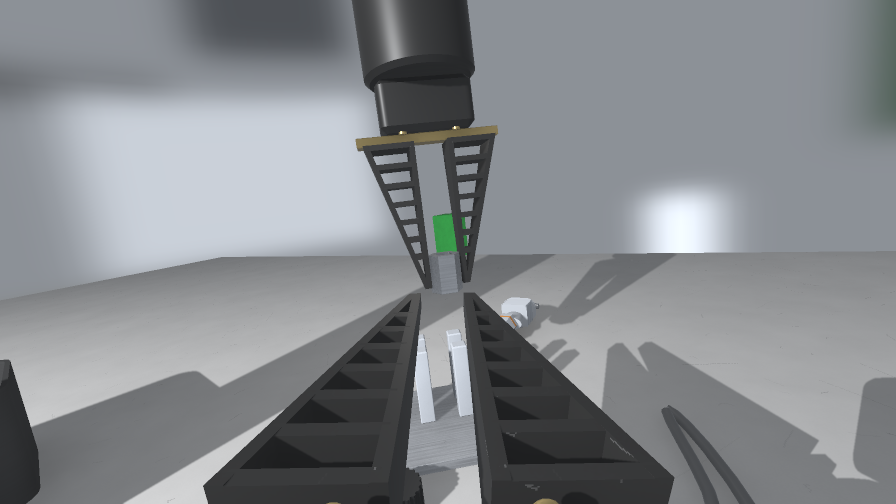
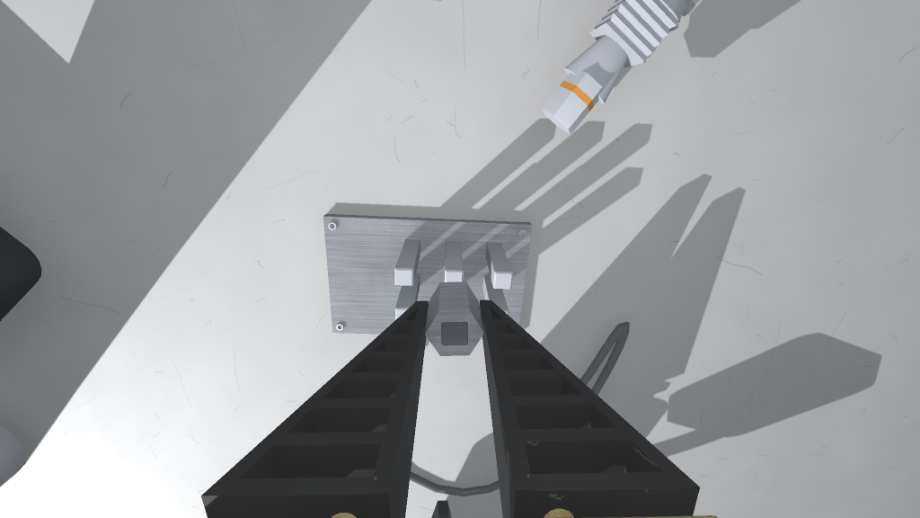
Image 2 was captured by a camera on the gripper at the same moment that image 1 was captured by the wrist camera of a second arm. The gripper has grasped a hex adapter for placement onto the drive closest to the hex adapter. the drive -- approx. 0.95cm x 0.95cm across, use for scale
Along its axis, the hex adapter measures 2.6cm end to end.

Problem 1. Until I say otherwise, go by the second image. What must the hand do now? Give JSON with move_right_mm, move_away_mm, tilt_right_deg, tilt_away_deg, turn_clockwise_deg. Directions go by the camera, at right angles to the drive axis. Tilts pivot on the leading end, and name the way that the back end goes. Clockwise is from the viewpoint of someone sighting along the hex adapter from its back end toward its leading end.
{"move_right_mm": 0.4, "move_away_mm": 2.3, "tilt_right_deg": -1, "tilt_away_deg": 1, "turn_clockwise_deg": 3}
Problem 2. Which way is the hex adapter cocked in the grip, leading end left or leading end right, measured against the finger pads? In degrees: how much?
Left, 1°
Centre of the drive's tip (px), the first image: [453, 331]
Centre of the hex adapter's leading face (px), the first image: [447, 290]
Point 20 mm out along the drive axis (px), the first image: [450, 304]
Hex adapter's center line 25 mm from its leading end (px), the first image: [443, 254]
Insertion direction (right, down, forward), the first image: [0.11, 0.98, 0.15]
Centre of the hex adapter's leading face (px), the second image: [453, 301]
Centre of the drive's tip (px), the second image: [453, 279]
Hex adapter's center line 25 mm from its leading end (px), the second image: [454, 332]
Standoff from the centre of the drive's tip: 29 mm
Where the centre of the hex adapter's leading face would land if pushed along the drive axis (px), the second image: [453, 275]
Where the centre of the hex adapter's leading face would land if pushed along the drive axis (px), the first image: [452, 330]
